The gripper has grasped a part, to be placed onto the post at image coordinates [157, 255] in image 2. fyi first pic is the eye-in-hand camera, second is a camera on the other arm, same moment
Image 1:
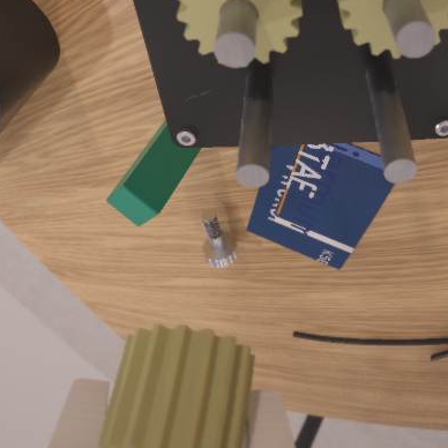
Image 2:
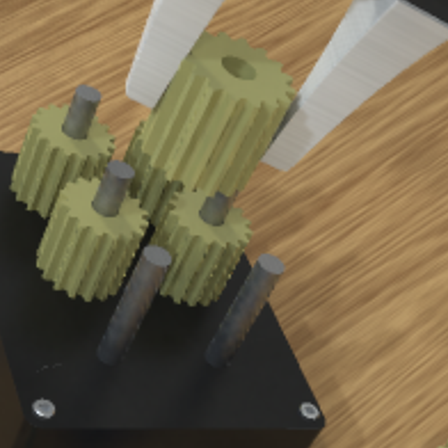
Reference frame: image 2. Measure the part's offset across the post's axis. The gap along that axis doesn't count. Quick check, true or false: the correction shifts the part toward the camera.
False

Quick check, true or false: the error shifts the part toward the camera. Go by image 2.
True

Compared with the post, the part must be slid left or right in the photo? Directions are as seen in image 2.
Right

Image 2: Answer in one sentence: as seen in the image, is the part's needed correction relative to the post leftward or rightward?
Its needed correction is rightward.

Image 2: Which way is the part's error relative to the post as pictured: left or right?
Left
